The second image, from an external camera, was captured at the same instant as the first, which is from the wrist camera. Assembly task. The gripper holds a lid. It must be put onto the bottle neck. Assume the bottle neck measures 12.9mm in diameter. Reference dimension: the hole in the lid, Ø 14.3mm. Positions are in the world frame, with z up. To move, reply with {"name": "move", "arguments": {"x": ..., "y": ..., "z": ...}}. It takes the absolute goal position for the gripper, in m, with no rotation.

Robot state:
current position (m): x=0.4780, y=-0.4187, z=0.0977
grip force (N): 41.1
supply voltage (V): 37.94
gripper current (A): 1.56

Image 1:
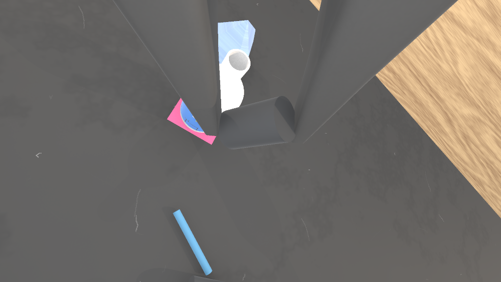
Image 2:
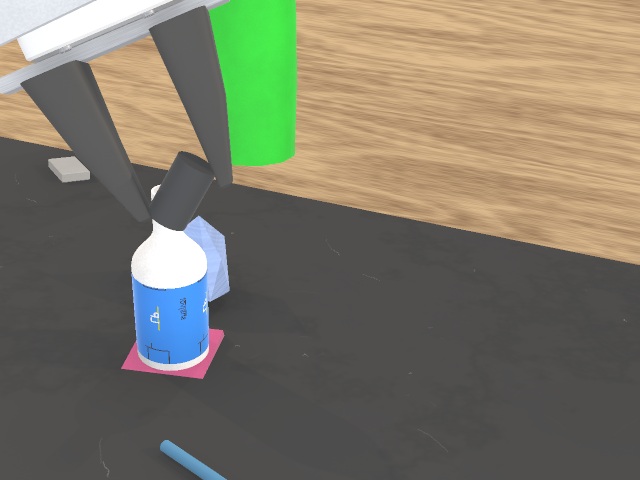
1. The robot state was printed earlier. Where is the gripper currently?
x=0.4780, y=-0.4187, z=0.0977
